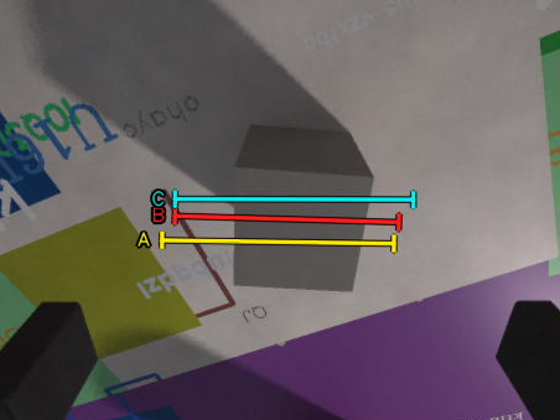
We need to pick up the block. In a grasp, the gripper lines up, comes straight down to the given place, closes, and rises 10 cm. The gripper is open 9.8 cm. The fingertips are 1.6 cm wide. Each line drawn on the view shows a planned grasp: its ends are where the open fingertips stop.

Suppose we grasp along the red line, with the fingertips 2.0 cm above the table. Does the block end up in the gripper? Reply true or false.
true
